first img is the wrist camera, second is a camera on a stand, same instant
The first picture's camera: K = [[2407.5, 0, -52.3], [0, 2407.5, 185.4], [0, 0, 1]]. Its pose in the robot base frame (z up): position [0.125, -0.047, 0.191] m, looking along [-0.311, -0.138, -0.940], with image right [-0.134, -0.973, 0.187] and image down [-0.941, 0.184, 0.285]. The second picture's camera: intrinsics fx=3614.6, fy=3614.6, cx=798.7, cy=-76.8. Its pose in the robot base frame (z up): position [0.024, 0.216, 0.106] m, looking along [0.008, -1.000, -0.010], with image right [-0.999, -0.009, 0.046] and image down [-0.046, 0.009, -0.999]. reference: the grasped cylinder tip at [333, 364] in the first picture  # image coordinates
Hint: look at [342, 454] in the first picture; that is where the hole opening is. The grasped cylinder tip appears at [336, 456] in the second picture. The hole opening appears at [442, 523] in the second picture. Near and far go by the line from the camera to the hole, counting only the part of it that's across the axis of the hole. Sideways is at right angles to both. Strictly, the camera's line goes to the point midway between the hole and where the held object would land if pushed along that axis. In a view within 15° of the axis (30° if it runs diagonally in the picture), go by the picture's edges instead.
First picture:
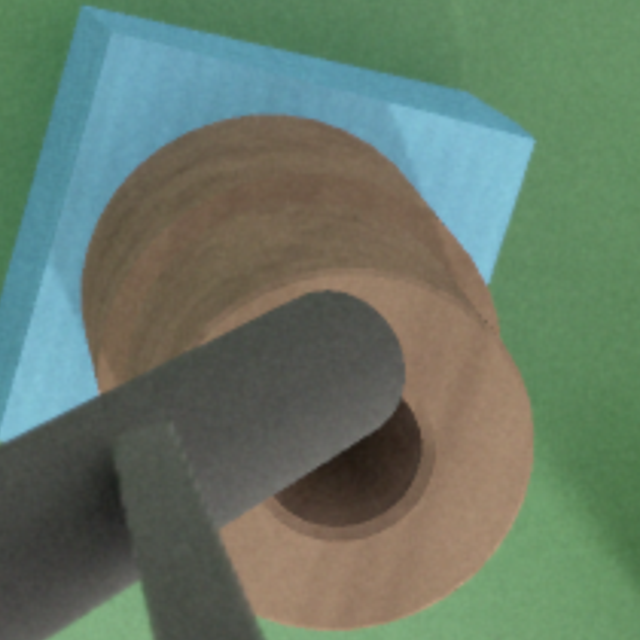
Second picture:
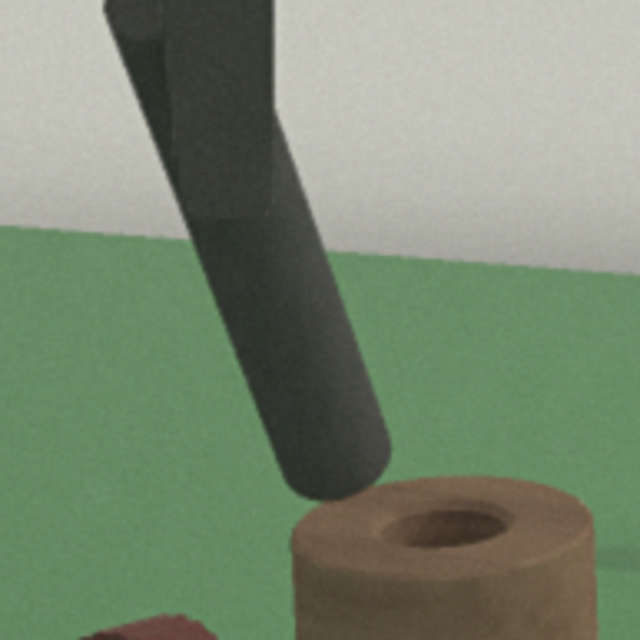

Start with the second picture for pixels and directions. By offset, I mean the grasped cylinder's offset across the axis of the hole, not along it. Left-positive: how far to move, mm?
-9 mm
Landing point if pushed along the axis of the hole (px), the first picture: [317, 333]
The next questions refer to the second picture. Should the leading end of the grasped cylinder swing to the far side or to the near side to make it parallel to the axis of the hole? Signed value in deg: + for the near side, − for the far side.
32
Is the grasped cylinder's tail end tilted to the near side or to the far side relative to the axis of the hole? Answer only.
Near side
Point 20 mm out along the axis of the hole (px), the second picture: [432, 296]
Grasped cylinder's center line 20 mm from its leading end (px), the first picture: [188, 446]
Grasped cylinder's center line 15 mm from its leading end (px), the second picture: [294, 342]
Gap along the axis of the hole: 6 mm
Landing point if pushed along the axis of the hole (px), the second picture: [340, 528]
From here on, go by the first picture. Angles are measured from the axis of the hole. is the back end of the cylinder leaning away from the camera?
no
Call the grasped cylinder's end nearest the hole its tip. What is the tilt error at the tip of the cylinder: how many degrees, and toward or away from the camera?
19° away from the camera
